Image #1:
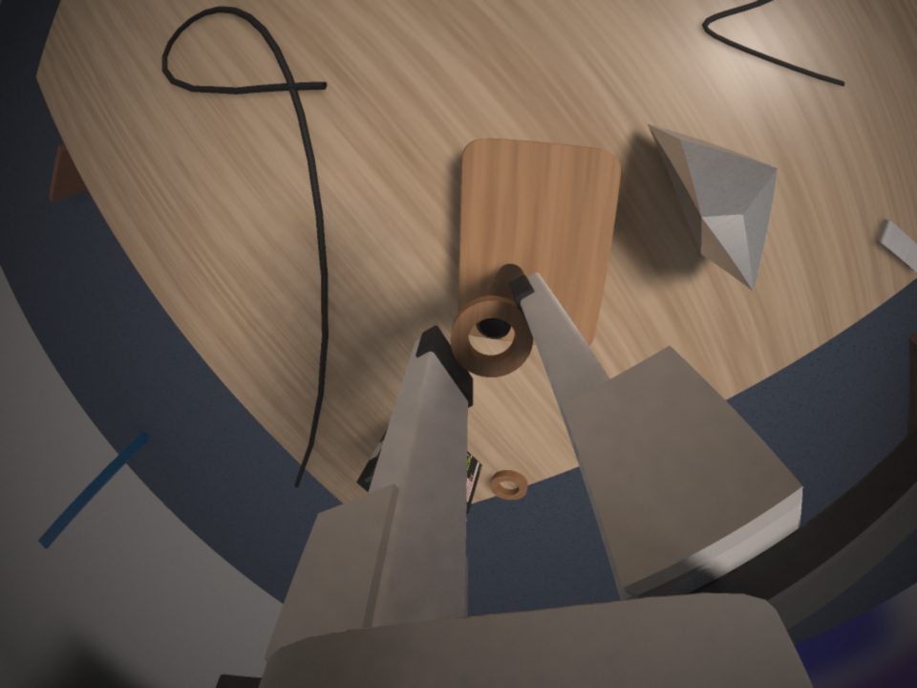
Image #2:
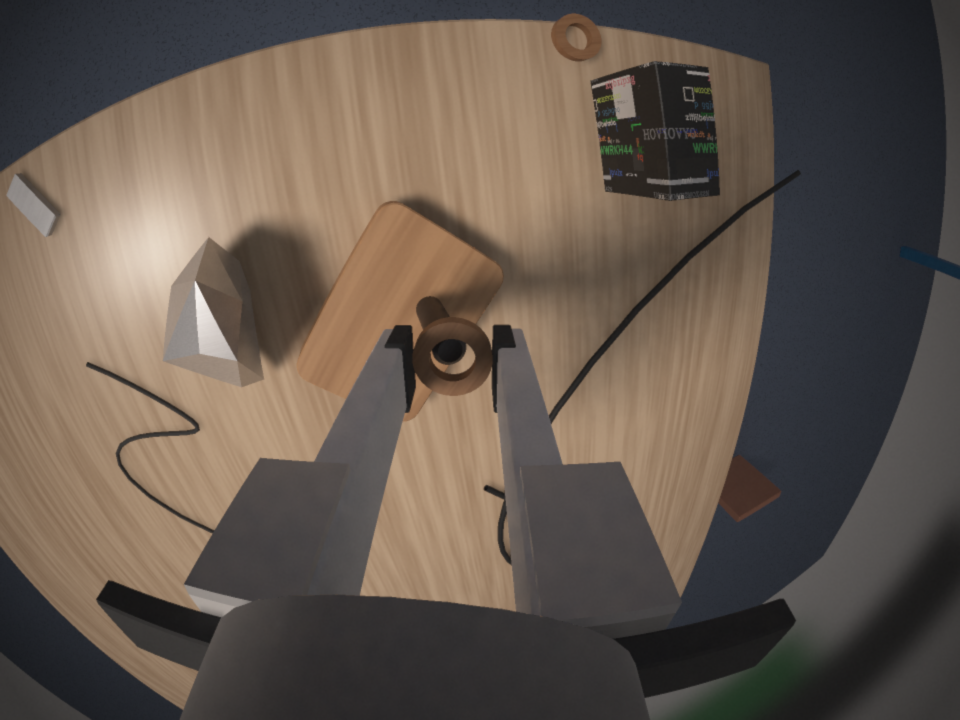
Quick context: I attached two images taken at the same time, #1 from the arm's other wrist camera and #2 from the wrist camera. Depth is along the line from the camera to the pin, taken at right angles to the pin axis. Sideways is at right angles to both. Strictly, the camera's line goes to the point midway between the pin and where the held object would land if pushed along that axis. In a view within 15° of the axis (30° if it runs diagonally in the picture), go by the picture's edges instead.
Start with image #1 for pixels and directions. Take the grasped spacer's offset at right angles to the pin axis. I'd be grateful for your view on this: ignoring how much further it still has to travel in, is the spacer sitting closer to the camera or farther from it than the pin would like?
farther
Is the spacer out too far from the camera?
Yes
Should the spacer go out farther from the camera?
No
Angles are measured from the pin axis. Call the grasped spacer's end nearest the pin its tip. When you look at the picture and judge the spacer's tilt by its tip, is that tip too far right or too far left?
The tip is too far left.
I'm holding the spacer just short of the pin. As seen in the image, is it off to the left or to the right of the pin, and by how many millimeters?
To the right, 0.7 mm
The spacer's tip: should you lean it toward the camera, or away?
toward
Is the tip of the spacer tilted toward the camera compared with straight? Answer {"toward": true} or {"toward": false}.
{"toward": false}
